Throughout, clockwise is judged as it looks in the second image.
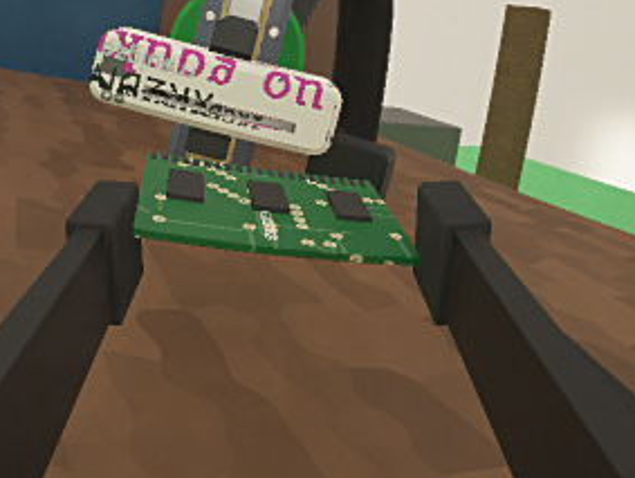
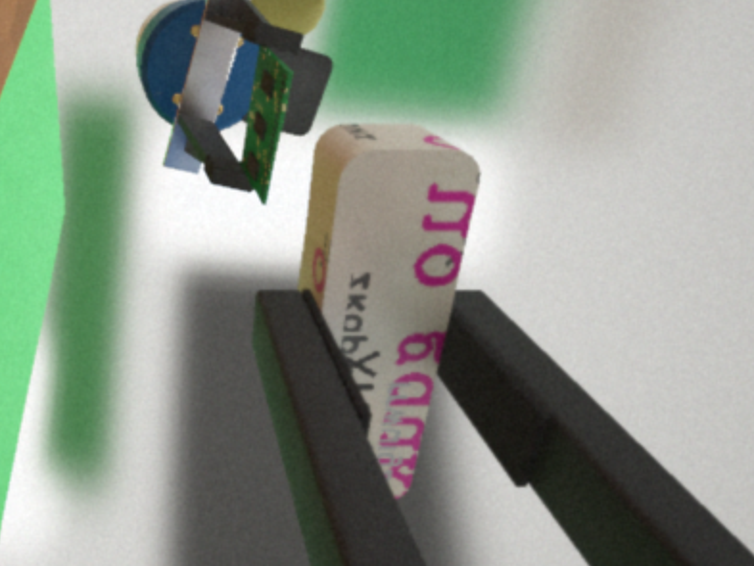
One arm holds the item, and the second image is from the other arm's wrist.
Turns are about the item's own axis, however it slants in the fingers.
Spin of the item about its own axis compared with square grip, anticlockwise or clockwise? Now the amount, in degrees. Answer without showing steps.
10.3° anticlockwise
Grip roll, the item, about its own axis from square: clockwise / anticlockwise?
Anticlockwise
